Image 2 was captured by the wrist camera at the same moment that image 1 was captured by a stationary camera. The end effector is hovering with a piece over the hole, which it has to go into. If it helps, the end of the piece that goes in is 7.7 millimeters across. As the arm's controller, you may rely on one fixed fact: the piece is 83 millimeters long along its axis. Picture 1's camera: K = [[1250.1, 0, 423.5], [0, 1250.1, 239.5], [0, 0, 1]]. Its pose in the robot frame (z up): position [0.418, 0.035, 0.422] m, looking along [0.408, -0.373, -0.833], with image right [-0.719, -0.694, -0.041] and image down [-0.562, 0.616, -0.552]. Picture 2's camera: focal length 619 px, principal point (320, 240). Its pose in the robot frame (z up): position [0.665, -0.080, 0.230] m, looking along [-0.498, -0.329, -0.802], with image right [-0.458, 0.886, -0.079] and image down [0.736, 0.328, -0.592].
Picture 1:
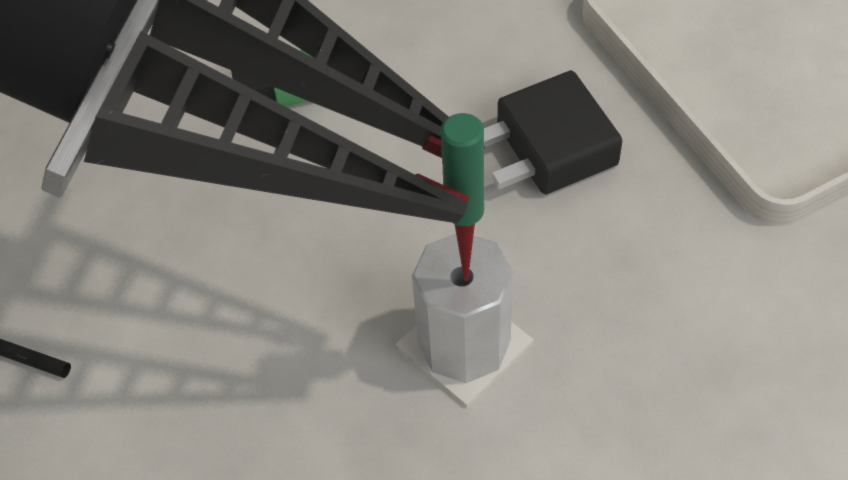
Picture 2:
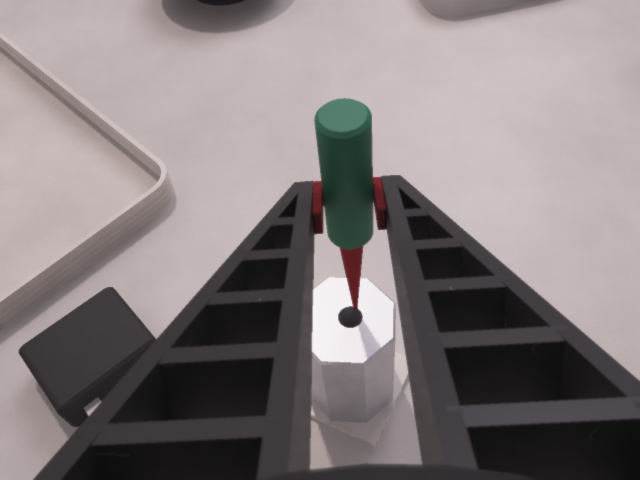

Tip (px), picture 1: (466, 279)
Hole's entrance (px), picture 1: (461, 276)
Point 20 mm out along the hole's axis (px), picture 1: (460, 245)
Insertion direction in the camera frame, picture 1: [0.04, 0.55, 0.83]
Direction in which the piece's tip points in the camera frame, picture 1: [0.04, 0.55, 0.83]
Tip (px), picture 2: (355, 308)
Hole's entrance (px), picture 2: (350, 317)
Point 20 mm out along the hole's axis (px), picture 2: (347, 284)
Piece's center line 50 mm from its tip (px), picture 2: (349, 211)
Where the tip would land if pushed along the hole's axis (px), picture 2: (355, 311)
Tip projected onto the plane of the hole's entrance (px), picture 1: (466, 282)
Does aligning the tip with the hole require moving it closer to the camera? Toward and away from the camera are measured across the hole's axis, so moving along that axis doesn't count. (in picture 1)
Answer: No
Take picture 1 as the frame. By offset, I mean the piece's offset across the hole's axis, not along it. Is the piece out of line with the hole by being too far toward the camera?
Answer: Yes
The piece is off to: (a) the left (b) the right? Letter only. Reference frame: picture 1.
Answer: b
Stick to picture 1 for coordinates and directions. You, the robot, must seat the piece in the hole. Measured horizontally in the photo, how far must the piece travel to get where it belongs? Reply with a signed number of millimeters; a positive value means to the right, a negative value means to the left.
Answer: -1.4 mm
